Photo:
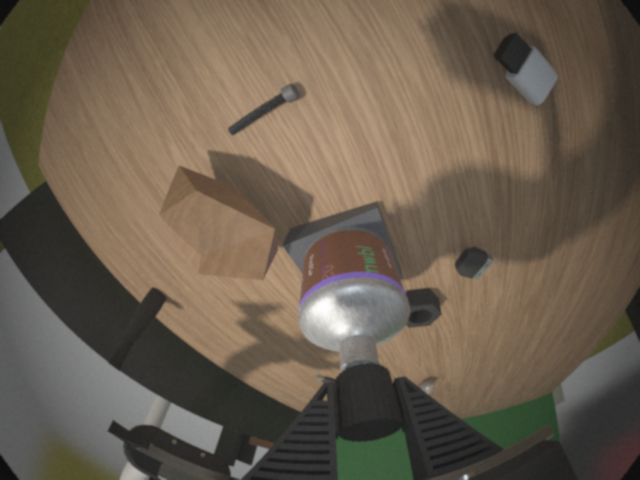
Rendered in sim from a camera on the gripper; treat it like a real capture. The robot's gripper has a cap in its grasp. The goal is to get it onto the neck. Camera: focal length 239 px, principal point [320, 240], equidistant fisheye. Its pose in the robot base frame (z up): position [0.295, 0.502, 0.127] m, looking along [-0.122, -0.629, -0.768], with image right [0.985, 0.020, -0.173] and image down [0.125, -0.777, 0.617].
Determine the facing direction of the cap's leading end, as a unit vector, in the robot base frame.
[-0.16, -0.29, -0.94]
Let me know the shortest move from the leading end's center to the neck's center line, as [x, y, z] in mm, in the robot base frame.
[0.2, -3.8, 0.3]
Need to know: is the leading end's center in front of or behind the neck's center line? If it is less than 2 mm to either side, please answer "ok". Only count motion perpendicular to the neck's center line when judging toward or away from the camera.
in front
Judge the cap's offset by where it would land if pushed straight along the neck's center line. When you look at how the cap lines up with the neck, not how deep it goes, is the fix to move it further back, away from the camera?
Yes
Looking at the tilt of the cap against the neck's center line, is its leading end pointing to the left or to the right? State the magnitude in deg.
left, 2°
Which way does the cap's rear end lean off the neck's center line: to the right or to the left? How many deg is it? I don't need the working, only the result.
right, 2°
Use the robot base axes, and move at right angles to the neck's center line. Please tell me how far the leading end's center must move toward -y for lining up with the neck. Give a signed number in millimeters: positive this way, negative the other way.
3.8
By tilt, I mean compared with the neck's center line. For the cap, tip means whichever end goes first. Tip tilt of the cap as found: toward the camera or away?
As found, the tip is tilted 11° away from the camera.
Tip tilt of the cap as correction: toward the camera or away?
As correction, the tip should be tilted 11° toward the camera.
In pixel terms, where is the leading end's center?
[362, 379]
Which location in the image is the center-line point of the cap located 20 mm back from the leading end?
[369, 420]
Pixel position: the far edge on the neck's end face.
[361, 375]
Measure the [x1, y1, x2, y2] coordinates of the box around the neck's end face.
[340, 359, 379, 376]
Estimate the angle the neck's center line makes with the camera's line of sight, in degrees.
65°
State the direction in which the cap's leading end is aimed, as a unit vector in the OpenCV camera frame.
[0.00, -0.38, 0.93]
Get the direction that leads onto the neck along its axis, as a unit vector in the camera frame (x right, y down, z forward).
[0.00, -0.56, 0.83]
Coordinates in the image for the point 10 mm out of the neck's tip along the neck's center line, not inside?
[362, 388]
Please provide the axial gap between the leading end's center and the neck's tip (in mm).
7.2 mm
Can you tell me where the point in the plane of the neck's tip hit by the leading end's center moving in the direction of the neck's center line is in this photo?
[361, 365]
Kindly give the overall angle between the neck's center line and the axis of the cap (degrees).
12°
